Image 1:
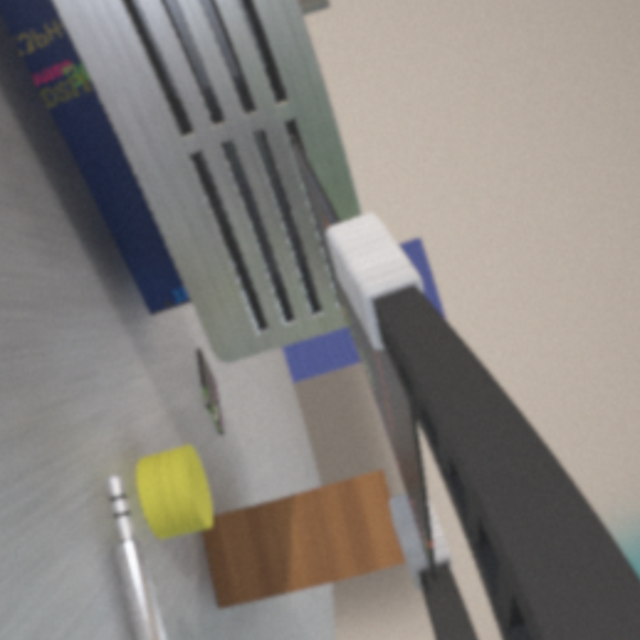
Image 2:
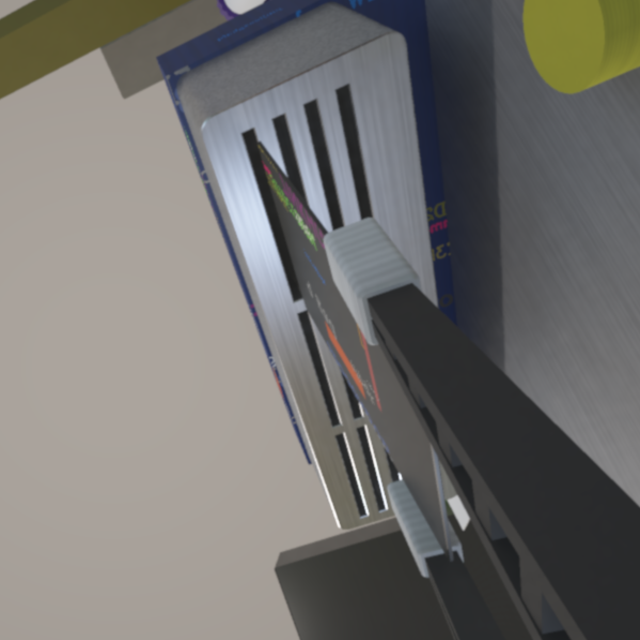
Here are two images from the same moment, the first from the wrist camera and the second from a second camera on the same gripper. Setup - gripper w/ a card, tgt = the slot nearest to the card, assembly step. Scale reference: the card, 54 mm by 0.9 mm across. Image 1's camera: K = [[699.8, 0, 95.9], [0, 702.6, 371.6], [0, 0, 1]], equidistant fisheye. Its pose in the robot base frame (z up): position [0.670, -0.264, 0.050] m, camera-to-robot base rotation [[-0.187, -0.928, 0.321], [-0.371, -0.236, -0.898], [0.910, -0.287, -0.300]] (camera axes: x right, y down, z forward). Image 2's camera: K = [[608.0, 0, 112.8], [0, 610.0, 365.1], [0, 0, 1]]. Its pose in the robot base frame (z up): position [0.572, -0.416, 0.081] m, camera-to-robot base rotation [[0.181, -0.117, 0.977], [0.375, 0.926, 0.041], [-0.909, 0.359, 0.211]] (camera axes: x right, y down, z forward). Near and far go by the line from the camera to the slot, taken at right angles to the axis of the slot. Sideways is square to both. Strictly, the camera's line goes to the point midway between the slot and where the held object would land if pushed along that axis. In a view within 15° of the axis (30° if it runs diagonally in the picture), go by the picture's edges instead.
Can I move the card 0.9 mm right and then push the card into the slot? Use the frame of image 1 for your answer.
Yes. It's already straight, so go ahead.
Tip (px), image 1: [321, 230]
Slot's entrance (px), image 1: [320, 219]
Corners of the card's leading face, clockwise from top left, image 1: [291, 139], [294, 138], [345, 310], [342, 311]
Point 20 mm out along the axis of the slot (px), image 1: [338, 257]
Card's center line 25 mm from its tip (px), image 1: [344, 282]
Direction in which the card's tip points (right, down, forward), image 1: [0.07, -0.62, 0.78]
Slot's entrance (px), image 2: [276, 224]
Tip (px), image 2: [285, 232]
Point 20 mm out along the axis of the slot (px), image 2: [297, 259]
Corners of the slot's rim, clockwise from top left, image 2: [242, 133], [253, 128], [304, 298], [294, 302]
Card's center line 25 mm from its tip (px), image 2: [315, 280]
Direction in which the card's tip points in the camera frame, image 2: [-0.07, -0.63, 0.77]
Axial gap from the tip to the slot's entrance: 5.6 mm
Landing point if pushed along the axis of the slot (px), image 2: [279, 222]
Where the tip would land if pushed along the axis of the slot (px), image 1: [317, 220]
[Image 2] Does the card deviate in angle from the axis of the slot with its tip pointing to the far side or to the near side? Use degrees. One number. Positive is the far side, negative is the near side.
0
